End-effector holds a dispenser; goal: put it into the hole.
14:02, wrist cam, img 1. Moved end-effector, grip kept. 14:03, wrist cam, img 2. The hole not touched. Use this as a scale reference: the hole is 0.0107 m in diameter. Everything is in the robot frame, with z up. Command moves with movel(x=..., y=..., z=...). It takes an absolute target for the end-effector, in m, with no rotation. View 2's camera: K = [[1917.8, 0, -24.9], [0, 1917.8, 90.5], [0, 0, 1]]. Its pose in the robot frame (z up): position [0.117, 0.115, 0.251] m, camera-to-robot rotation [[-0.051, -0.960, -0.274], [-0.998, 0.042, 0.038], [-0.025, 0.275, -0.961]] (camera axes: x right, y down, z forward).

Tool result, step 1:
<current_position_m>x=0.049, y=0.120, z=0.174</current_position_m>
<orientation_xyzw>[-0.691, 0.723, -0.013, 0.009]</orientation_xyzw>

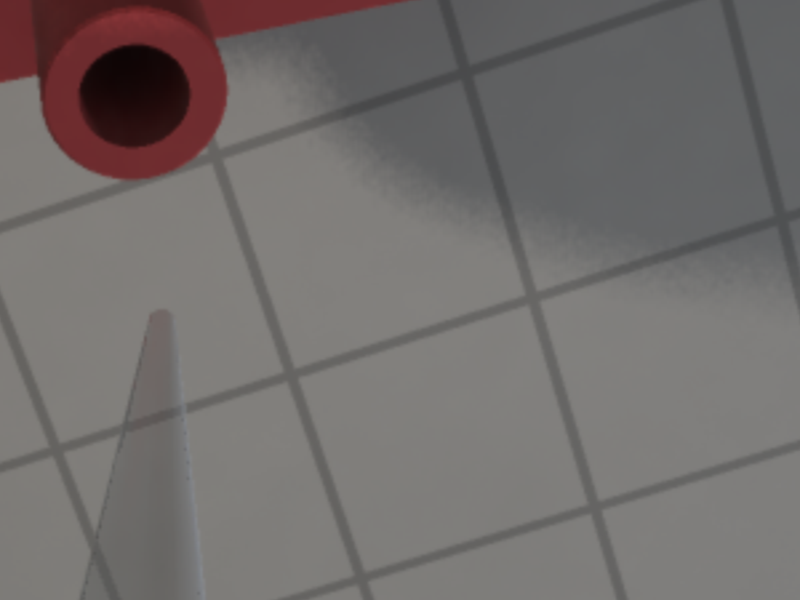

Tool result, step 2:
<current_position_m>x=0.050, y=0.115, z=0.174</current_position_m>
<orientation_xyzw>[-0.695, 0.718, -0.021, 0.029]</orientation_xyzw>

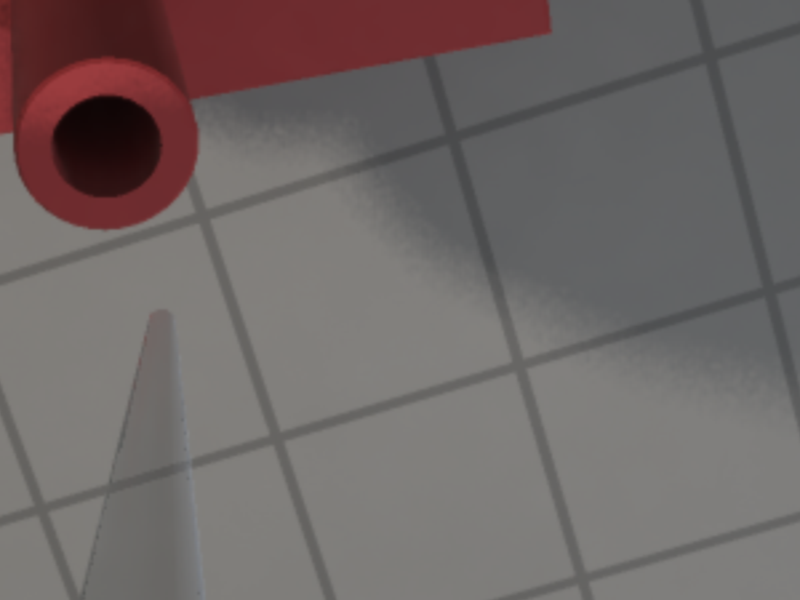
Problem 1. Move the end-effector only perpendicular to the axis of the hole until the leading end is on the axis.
movel(x=0.048, y=0.117, z=0.174)
